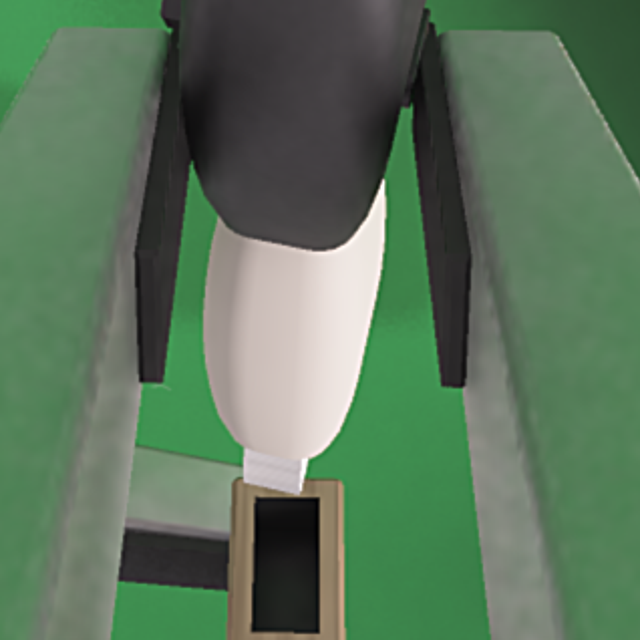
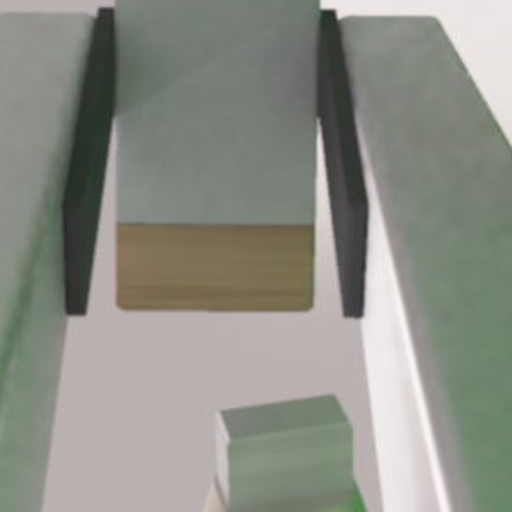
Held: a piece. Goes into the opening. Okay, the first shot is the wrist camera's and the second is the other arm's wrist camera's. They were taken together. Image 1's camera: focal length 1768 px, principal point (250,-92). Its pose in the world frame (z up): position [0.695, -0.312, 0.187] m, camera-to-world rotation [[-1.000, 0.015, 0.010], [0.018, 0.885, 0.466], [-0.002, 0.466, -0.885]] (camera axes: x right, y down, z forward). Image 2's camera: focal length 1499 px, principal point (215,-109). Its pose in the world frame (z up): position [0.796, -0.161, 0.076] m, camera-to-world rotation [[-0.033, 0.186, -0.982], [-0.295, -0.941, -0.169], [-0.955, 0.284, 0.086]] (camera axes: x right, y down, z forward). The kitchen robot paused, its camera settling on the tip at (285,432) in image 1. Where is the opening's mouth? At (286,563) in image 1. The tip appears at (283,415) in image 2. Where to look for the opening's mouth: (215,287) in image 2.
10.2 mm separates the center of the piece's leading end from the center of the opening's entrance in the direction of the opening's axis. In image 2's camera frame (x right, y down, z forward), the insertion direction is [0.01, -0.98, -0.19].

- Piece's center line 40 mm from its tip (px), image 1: (308,62)
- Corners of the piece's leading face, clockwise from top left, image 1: (273,374), (324,385), (298,494), (245,482)
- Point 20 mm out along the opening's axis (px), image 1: (285,431)
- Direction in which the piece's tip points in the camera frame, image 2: [-0.03, -0.97, -0.22]
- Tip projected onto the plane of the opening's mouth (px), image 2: (285,288)
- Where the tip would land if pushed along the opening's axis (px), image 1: (286,498)
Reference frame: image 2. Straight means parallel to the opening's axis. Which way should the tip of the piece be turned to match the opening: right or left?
Right
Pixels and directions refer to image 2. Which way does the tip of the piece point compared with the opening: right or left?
Left
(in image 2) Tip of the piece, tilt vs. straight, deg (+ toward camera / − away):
2°
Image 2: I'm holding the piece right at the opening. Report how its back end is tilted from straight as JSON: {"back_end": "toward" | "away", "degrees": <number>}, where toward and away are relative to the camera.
{"back_end": "away", "degrees": 2}
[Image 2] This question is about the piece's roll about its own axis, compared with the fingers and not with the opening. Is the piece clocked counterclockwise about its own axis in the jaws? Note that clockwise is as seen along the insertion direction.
No
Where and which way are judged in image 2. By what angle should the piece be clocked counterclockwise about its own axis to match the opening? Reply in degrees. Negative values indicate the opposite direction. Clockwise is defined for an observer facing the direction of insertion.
12
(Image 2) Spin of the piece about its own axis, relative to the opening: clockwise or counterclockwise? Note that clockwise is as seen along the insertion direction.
Clockwise
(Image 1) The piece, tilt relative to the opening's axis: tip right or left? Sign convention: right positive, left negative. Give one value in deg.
-2
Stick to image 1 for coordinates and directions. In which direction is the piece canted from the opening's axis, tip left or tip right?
Left
